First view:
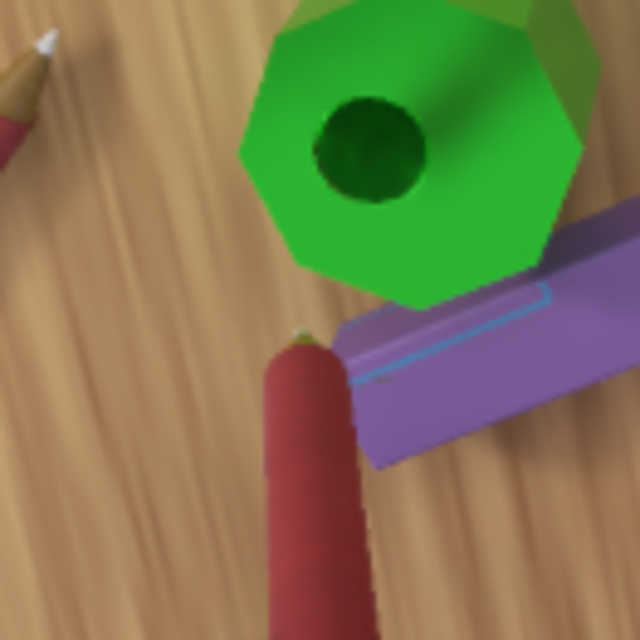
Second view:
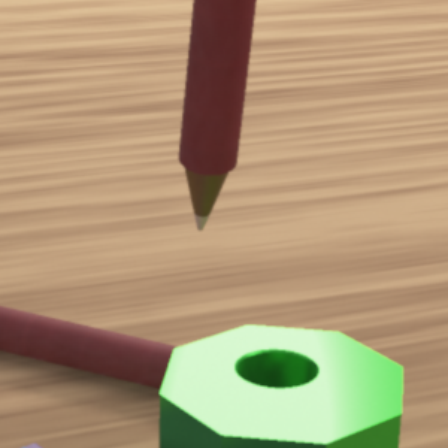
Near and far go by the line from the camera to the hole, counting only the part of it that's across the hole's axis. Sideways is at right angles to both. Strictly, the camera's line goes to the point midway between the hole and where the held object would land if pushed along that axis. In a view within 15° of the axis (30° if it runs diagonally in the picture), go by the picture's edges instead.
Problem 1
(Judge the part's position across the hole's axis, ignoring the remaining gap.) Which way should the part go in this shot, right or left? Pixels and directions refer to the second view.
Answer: It should go right.
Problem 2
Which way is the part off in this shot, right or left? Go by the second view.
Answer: It's off to the left.
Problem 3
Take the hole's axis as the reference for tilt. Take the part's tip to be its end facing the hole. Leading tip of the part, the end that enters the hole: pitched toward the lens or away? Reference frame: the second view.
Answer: Away
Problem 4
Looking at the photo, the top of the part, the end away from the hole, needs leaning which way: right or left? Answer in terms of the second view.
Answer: left
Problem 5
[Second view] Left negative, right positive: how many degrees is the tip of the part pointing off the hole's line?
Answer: -4°
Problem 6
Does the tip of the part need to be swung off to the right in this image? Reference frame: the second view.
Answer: Yes.
